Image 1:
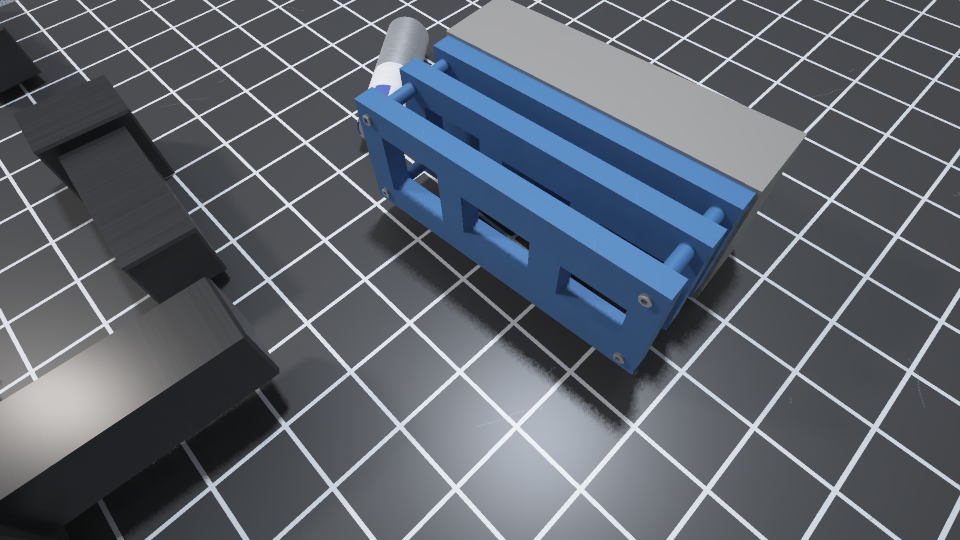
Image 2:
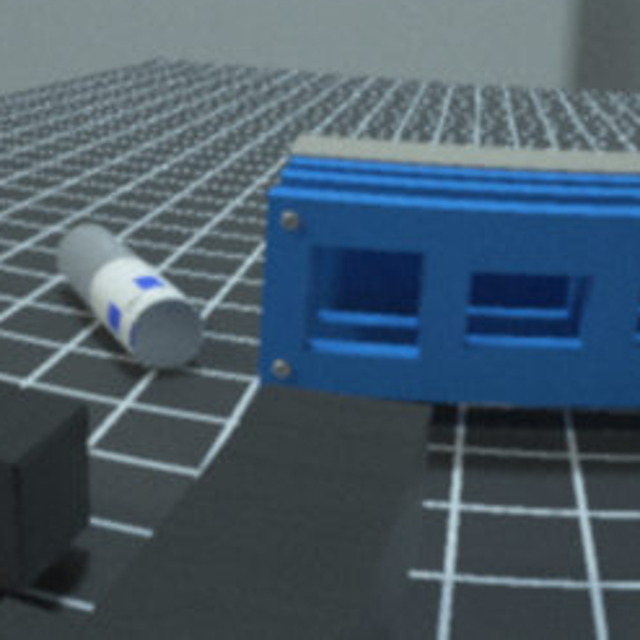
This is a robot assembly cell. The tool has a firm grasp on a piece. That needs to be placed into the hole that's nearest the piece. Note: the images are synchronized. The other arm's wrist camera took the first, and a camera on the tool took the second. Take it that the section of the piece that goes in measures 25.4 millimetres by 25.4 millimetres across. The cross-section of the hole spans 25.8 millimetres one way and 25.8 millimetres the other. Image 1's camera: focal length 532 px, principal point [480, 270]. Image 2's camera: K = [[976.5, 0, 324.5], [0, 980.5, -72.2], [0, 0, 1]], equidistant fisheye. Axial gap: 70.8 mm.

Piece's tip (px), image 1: [245, 324]
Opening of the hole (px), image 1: [413, 182]
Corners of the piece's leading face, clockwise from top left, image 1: [210, 279], [245, 316], [279, 368], [246, 334]
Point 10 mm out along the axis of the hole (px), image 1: [392, 199]
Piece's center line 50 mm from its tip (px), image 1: [77, 436]
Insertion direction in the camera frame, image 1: [0.66, -0.64, 0.40]
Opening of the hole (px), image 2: [365, 303]
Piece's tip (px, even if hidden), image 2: [345, 462]
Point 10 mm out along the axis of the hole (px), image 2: [363, 318]
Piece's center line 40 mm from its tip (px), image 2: [271, 612]
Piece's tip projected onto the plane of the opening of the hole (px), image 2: [366, 313]
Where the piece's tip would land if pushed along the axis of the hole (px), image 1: [415, 187]

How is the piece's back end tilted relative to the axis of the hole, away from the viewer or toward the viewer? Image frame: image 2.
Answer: Away

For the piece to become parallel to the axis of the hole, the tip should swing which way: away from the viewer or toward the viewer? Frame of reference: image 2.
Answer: Away

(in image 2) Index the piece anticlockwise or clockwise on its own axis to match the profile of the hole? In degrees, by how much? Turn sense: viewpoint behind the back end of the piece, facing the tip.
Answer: Clockwise, 1°

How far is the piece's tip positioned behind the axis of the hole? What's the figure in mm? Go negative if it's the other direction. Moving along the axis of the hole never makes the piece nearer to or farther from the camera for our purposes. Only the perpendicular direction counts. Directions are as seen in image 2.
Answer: 2.4

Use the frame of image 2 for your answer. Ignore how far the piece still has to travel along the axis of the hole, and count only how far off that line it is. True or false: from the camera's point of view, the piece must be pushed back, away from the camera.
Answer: False

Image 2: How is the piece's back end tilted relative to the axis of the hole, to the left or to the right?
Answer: Left
